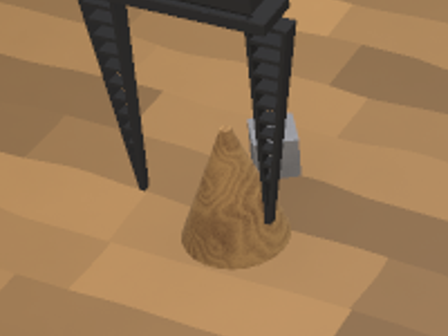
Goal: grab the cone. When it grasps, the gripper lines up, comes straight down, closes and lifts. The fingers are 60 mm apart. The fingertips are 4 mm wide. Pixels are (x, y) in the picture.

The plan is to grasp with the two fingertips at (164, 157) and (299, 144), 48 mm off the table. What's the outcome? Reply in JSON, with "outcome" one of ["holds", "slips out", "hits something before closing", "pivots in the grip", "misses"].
{"outcome": "holds"}
